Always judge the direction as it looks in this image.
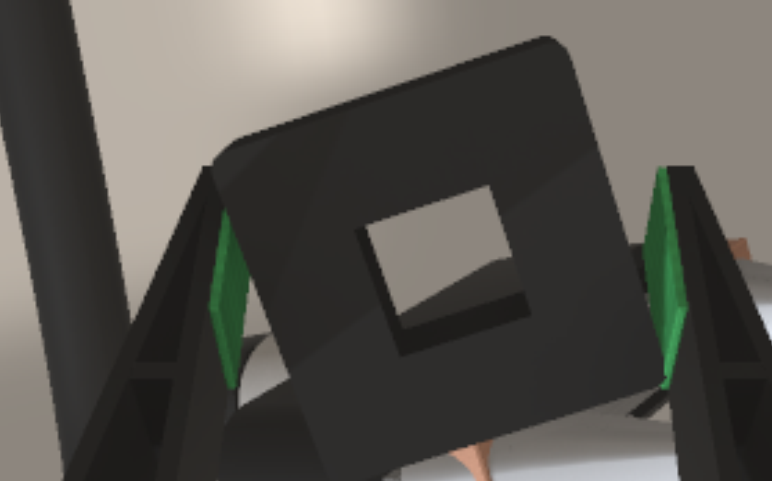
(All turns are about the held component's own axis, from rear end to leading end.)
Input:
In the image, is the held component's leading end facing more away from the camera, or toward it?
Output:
away
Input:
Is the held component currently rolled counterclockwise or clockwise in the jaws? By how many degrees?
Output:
18° counterclockwise
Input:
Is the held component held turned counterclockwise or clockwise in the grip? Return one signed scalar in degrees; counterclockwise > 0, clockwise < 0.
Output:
18
